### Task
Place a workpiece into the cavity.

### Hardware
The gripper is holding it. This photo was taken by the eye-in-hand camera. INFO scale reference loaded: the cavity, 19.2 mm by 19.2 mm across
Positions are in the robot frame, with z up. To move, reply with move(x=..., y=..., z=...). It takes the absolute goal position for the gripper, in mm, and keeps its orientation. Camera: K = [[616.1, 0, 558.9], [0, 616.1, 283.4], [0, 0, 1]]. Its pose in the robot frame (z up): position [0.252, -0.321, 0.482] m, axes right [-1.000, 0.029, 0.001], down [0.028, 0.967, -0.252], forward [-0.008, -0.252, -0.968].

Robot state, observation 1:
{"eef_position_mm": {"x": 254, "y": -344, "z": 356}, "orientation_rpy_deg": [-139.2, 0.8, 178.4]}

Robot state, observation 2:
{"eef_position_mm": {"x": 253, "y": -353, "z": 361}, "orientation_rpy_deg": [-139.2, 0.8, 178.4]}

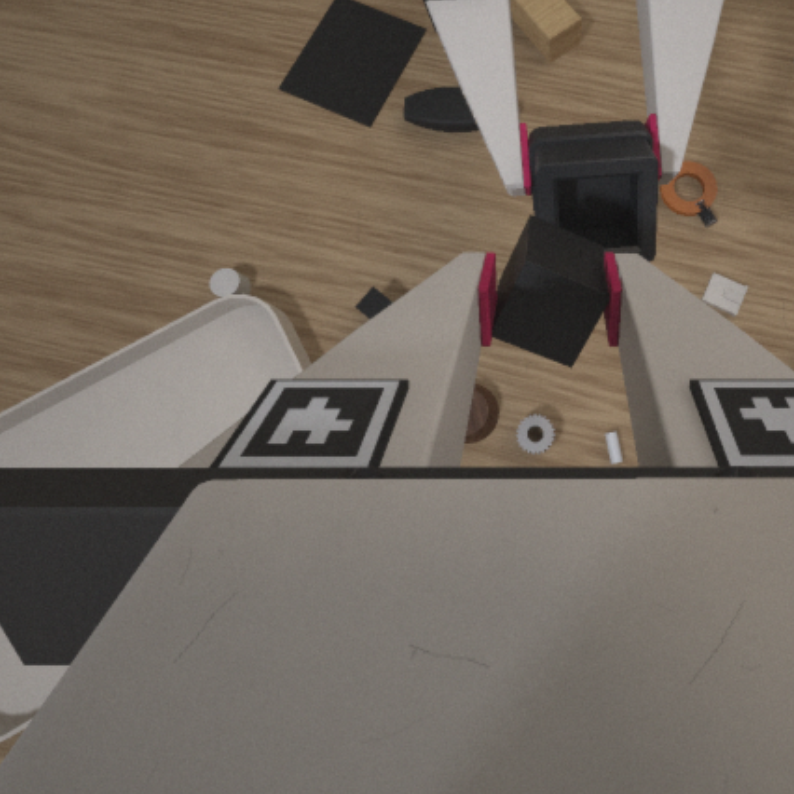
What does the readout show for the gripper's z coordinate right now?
361
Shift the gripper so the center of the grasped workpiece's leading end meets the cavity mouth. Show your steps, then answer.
Now at {"x": 253, "y": -353, "z": 361}
Move by {"x": -12, "y": -15, "z": -11}
x: 253 - 12 = 241
y: -353 - 15 = -368
z: 361 - 11 = 350
So: move(x=241, y=-368, z=350)
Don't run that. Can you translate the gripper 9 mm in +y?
move(x=253, y=-344, z=361)
